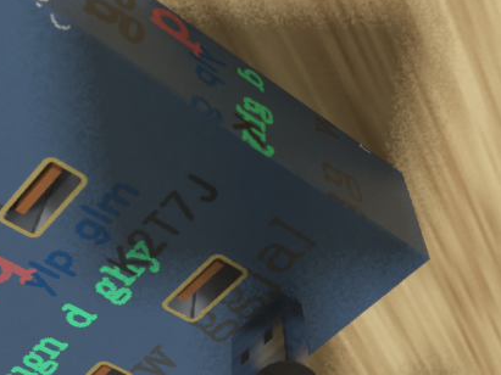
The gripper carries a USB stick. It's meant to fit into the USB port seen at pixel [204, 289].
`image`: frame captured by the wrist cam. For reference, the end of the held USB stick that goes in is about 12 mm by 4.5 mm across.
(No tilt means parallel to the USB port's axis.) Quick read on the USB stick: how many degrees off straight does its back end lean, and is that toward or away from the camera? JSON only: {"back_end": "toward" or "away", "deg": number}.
{"back_end": "toward", "deg": 2}
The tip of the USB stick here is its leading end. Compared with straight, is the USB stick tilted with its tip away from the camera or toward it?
It's tilted with its tip away from the camera.
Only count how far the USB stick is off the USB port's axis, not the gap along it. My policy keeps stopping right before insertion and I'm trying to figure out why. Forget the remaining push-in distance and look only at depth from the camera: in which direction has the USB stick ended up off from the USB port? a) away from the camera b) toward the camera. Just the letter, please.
a
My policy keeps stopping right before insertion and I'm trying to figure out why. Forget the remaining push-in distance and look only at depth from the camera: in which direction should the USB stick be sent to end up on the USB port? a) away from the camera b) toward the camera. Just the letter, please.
b
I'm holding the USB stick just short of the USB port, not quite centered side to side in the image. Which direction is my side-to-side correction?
Leftward.
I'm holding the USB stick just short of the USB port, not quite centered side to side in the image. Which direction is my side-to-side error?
Rightward.
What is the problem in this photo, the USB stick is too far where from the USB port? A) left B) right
B
